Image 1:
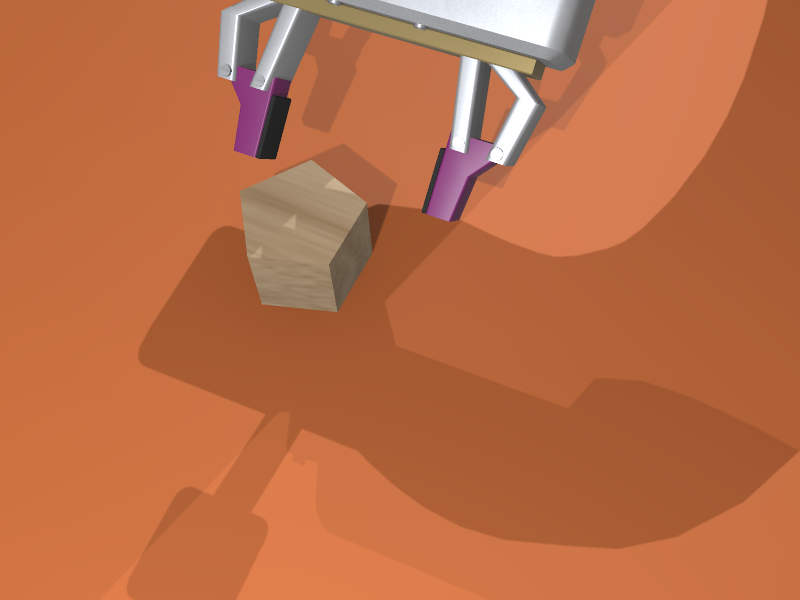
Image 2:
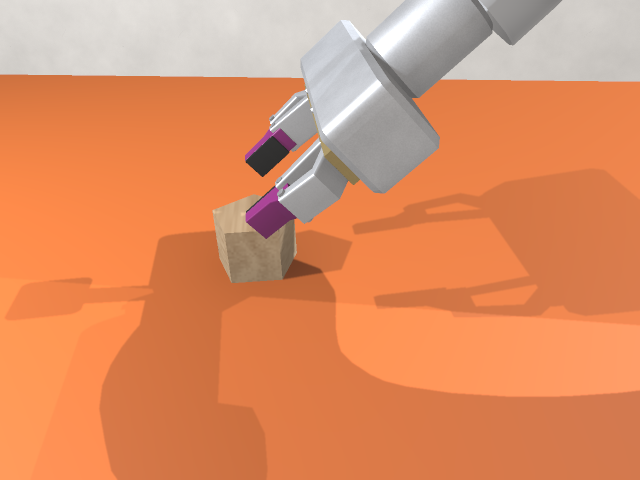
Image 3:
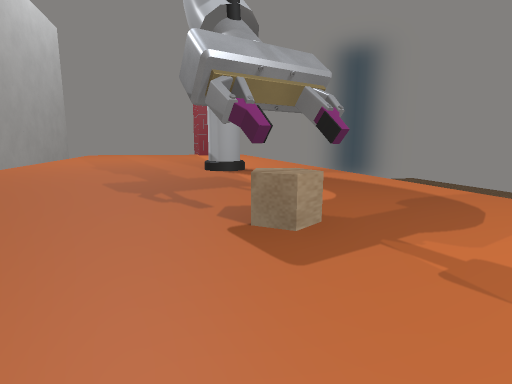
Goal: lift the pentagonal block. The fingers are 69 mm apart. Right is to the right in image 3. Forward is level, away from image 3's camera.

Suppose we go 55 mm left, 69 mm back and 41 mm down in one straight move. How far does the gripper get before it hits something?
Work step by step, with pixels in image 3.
Path of the gripper's tip: (304, 135) to (228, 202)
Height above the table: 65 mm to 25 mm
After 49 mm, a finger hits the pentagonal block at (312, 170).
Answer: About 49 mm
